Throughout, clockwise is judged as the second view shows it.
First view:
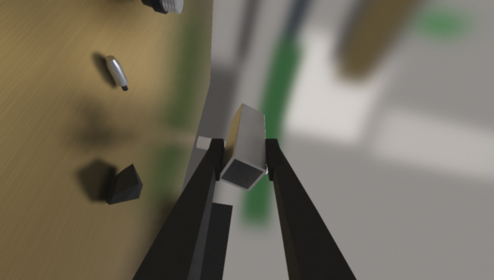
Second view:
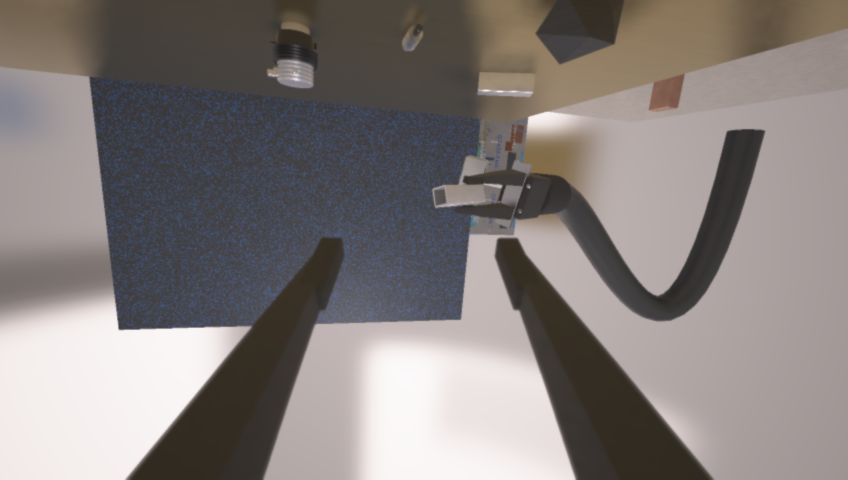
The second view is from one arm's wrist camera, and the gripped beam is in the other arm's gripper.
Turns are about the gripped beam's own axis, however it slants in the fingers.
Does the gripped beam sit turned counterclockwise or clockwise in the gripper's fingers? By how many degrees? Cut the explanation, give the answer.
Counterclockwise, 28.8°
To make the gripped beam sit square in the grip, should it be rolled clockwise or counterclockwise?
Clockwise
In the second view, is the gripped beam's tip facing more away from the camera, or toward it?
Toward
